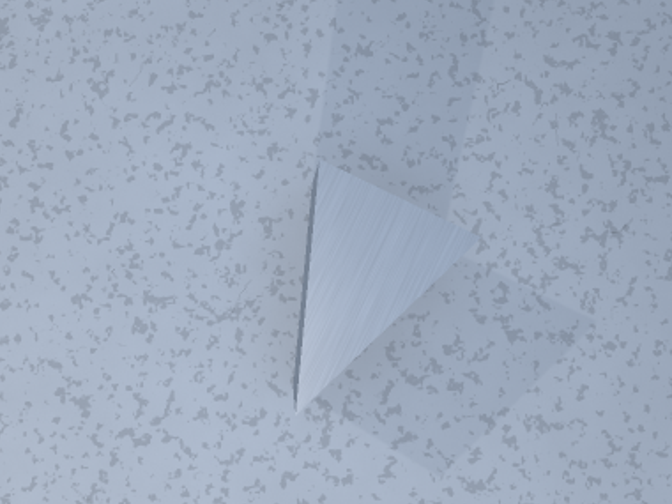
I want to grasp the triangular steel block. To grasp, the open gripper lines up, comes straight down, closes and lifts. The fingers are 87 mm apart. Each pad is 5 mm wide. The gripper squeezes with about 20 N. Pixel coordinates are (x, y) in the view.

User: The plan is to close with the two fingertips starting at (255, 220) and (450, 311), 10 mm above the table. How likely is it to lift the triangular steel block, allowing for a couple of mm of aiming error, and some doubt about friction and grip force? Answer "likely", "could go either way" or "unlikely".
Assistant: likely
